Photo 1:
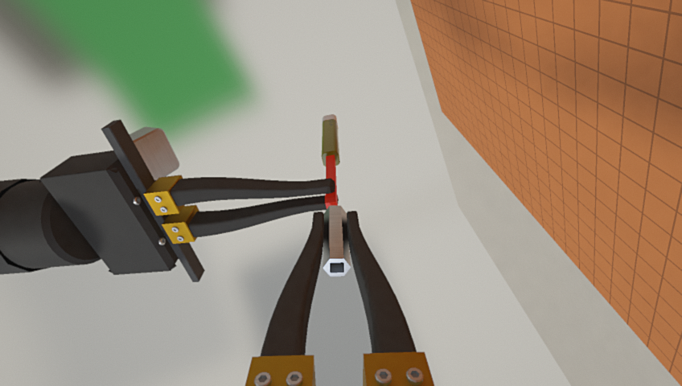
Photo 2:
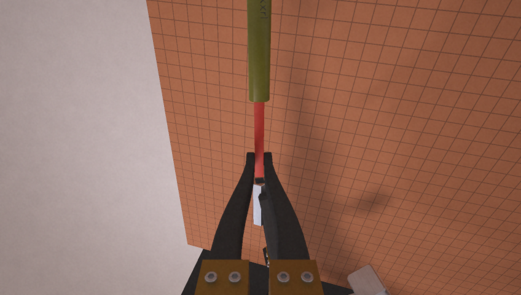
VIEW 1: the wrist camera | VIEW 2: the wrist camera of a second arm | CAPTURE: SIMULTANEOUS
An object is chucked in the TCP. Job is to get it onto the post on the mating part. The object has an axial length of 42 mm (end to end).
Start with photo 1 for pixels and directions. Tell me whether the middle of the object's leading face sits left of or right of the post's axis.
right

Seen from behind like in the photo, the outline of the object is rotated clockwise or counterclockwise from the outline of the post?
clockwise

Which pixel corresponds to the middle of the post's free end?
[331, 206]

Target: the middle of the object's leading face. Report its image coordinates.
[335, 213]

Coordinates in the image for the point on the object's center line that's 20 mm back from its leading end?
[335, 236]

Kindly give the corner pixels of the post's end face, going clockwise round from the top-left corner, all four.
[325, 203], [336, 201], [337, 210], [327, 211]

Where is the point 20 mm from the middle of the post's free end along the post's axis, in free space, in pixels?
[332, 228]

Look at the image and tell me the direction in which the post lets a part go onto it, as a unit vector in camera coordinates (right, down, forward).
[-0.03, -0.56, 0.83]

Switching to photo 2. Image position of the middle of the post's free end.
[259, 174]

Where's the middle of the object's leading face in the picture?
[259, 180]

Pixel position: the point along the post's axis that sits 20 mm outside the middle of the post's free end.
[259, 195]

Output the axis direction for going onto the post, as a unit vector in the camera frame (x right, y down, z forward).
[0.00, -0.85, -0.53]

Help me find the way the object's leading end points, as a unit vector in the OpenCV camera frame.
[0.00, -0.85, -0.53]

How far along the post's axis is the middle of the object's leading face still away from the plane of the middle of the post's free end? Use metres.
0.0074 m

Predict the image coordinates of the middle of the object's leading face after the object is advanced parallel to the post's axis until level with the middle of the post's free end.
[259, 172]

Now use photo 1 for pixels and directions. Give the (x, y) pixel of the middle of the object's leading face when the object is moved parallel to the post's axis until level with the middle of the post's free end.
[334, 205]
